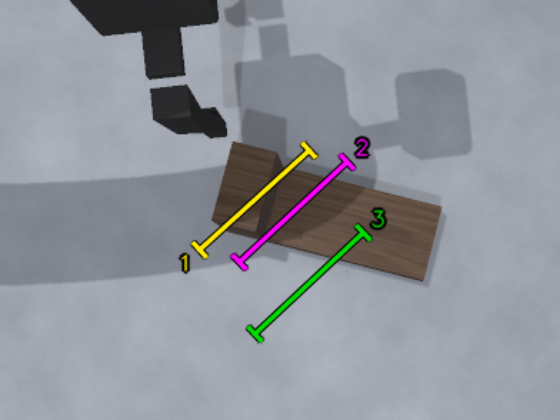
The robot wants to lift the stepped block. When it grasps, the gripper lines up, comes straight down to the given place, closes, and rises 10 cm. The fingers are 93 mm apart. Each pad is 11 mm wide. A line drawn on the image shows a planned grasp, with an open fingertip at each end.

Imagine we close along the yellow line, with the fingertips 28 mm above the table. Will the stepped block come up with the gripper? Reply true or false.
true
